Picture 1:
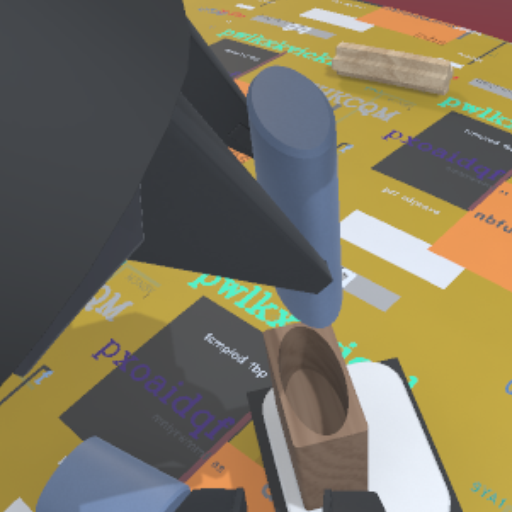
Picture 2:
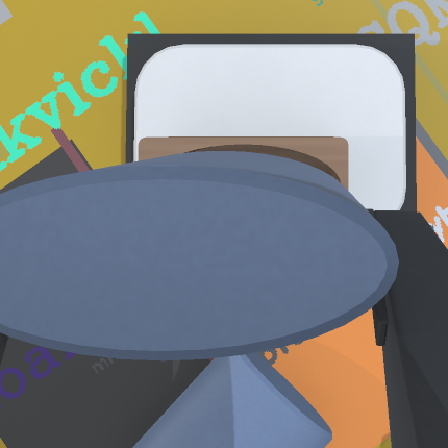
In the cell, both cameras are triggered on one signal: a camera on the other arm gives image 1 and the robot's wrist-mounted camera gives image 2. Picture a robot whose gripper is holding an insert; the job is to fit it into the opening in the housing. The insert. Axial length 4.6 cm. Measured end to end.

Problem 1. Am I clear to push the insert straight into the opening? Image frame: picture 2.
Yes. It's lined up and straight, so slide it straight in.
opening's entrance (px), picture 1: (312, 377)
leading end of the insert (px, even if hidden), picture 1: (304, 273)
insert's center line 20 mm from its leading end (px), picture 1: (297, 206)
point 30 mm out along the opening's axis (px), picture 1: (304, 301)
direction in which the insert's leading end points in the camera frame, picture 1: [0.00, 0.62, 0.78]
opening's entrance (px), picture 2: (243, 187)
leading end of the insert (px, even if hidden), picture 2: (221, 204)
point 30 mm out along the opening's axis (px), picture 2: (229, 202)
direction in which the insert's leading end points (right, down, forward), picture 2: [0.00, 0.07, 1.00]
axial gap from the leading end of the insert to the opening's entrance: 39.0 mm
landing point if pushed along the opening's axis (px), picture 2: (241, 184)
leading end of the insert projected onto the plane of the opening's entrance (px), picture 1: (314, 376)
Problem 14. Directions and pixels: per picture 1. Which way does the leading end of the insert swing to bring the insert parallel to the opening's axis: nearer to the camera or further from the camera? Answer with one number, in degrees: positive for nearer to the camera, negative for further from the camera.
0
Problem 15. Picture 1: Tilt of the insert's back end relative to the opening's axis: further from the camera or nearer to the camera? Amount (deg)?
0 degrees
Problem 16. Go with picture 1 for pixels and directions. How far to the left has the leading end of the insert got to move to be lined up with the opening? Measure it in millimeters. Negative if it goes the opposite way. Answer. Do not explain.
0.5
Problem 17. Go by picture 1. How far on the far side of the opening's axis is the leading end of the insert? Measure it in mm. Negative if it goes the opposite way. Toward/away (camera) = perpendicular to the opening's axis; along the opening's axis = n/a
0.4
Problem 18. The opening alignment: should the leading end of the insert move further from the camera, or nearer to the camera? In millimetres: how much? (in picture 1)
0.4 mm nearer
